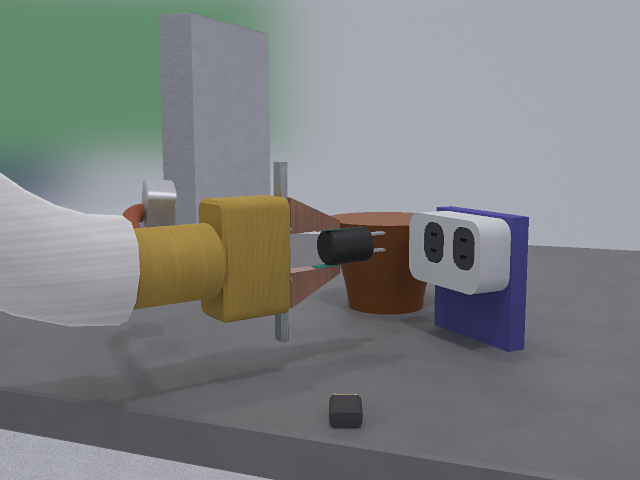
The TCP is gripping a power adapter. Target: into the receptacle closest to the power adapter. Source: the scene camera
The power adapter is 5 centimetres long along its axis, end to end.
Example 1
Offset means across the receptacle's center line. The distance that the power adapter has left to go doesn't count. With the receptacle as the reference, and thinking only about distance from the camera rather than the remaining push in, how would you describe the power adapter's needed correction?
Further from the camera

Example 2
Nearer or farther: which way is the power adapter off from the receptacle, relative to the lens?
Nearer

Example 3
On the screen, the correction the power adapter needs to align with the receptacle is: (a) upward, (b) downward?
(b) downward

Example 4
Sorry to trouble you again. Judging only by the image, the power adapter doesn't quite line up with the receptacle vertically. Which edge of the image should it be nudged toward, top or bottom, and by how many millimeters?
Bottom, 4.4 mm

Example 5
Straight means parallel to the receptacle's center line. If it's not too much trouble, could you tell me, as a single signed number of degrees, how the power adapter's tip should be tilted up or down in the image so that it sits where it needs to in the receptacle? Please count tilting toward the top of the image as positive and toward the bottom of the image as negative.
-2°
